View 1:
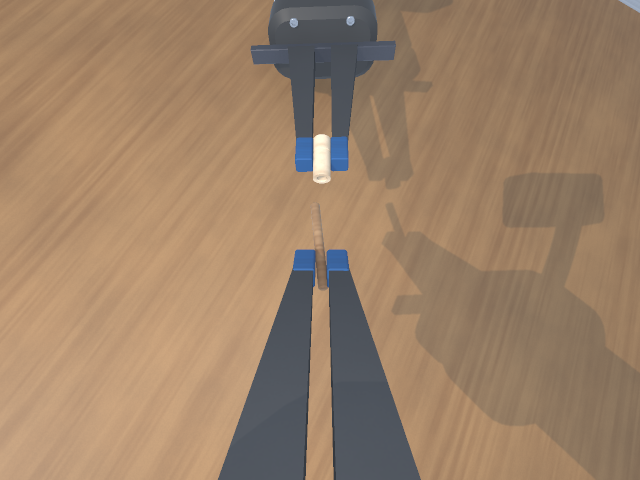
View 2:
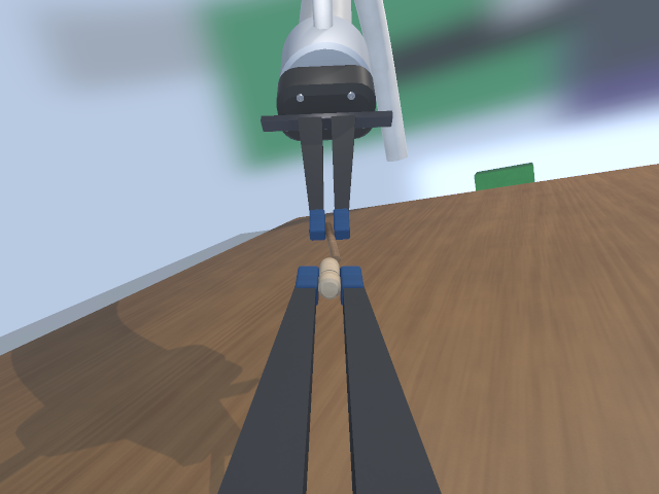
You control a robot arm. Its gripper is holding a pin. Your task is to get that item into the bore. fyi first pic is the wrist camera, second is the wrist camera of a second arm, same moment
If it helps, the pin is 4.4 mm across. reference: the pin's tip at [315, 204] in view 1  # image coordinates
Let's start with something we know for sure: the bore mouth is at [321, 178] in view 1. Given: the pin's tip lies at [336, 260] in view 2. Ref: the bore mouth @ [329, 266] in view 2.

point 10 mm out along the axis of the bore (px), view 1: [321, 197]
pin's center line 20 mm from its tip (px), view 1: [318, 240]
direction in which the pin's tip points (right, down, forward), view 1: [-0.09, -0.86, 0.50]
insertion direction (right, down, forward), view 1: [0.00, -0.93, 0.36]
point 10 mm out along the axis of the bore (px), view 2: [329, 259]
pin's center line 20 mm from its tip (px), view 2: [331, 242]
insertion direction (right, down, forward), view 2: [0.00, 0.31, -0.95]
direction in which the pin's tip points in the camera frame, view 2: [0.10, 0.45, -0.89]
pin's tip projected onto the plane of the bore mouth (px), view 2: [336, 270]
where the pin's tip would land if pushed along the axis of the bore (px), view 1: [315, 180]
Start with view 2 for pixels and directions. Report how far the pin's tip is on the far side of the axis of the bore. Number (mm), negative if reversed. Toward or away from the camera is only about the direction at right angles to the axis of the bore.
2
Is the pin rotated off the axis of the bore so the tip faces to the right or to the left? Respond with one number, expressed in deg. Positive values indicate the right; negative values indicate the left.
5.3
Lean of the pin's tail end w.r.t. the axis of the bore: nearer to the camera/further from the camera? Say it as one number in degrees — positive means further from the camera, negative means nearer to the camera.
-9.1
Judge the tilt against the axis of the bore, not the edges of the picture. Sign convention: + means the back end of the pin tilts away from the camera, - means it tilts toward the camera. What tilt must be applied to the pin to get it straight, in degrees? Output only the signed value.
+9.1
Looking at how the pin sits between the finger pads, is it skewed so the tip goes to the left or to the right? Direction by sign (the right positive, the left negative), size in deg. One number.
5.5
